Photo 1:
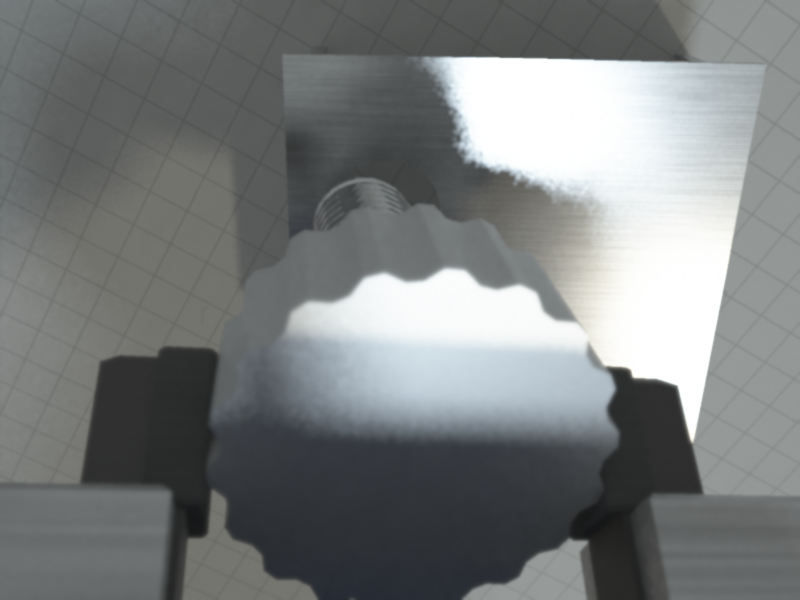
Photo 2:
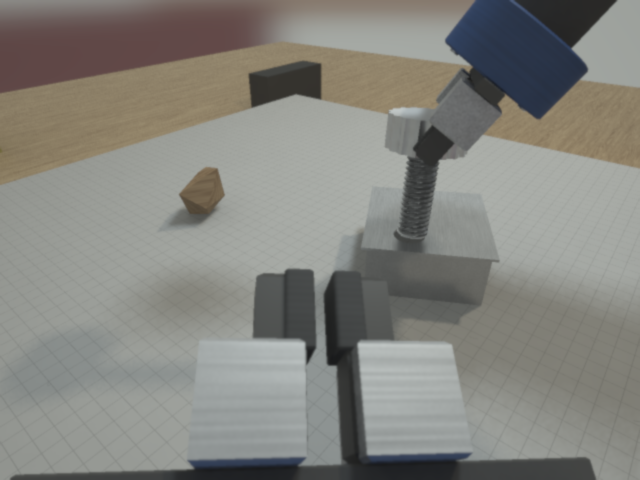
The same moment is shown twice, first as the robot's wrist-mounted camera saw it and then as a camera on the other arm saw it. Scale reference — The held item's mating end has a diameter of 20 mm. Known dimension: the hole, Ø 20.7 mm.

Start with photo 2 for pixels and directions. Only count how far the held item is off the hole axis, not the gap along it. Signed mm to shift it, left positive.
2 mm
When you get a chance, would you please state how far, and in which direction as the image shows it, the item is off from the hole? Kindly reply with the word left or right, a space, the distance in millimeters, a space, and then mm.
right 2 mm
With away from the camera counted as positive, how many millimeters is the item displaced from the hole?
-5 mm
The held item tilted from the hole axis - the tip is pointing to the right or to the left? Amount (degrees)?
left, 2°
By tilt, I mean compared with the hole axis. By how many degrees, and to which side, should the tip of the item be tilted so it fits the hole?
2° to the right
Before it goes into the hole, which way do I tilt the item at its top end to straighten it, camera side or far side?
Camera side
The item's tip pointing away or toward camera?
toward
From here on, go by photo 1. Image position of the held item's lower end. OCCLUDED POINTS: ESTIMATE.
(363, 223)
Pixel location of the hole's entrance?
(388, 211)
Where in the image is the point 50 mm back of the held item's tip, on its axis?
(392, 351)
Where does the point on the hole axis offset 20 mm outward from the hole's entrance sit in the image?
(386, 246)
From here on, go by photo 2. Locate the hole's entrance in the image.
(409, 234)
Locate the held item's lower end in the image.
(411, 233)
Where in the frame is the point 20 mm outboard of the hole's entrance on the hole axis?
(412, 208)
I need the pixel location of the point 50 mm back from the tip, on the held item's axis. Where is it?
(423, 157)
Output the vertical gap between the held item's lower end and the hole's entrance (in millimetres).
4 mm
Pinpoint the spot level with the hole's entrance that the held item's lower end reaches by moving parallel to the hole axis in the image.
(411, 239)
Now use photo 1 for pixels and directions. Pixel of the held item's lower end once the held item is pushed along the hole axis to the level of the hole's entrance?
(364, 216)
